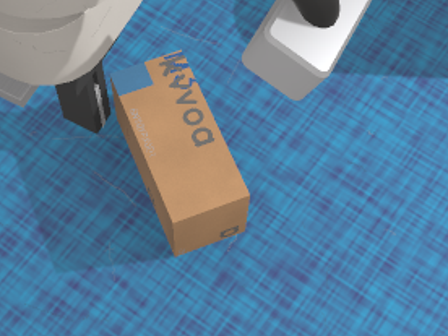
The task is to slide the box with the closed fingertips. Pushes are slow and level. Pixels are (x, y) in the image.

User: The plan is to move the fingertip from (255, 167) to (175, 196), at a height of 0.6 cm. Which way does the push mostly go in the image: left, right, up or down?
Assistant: left

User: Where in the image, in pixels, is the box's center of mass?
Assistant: (178, 153)

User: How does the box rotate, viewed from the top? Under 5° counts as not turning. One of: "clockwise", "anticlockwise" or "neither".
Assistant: clockwise
